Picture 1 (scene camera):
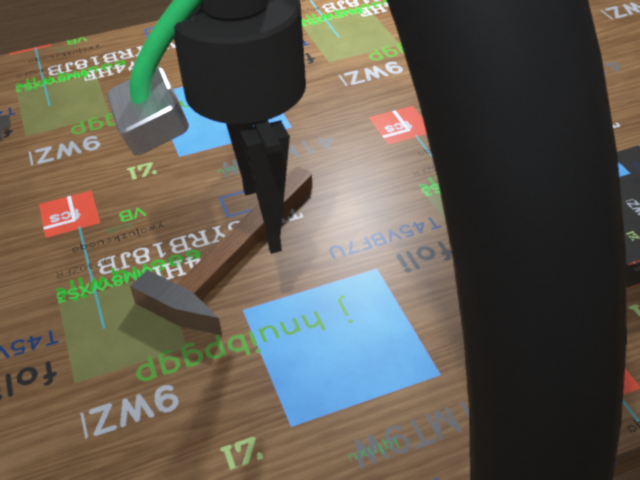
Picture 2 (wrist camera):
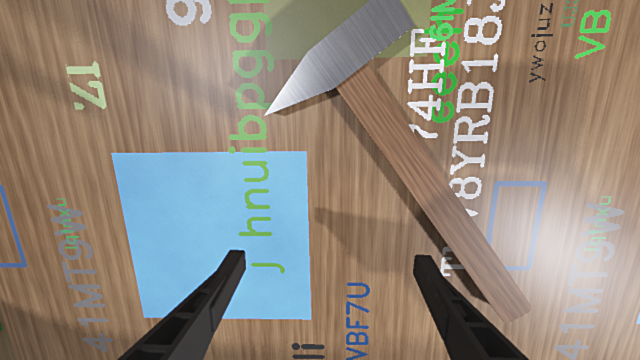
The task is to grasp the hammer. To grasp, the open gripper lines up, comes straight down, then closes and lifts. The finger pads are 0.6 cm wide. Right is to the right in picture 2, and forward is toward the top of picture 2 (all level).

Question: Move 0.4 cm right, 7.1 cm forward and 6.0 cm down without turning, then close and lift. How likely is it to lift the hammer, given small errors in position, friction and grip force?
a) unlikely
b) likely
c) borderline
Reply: b

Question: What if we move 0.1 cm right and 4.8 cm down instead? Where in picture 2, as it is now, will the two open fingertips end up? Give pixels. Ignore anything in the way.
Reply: [272, 213] and [393, 216]

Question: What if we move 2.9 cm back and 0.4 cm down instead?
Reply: [252, 315] and [405, 320]
